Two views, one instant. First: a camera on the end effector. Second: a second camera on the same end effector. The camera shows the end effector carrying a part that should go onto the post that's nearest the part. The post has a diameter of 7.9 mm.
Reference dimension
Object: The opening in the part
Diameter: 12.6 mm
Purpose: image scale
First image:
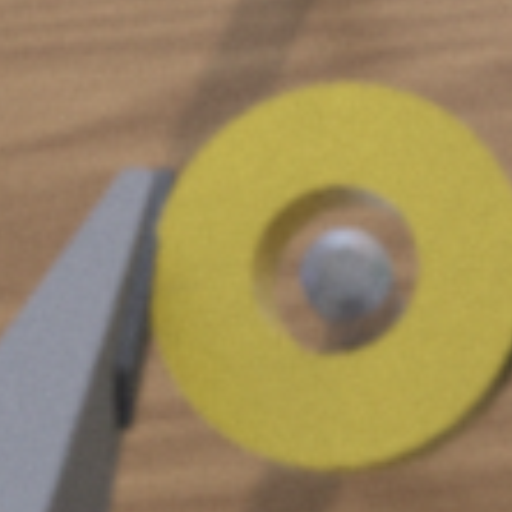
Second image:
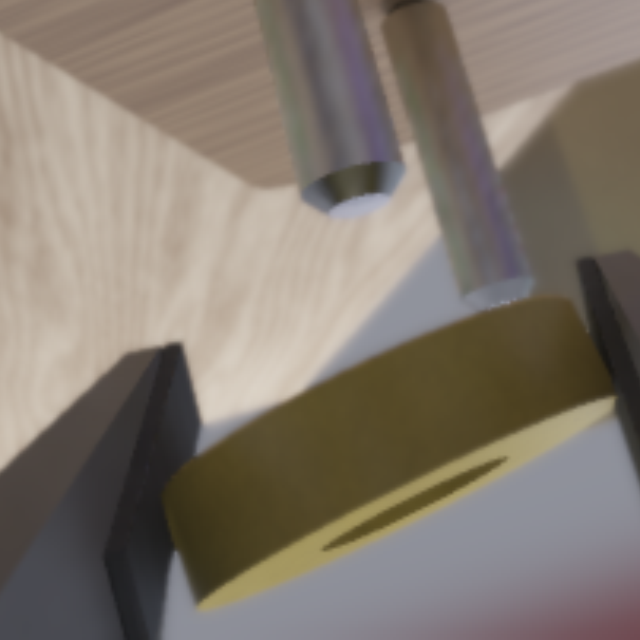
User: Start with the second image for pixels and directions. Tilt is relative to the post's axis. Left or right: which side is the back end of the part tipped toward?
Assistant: Right
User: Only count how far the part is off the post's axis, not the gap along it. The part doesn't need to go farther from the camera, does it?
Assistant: Yes, it does.
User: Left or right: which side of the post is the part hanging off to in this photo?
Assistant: left
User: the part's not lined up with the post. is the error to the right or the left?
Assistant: to the left
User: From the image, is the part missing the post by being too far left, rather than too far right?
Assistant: Yes
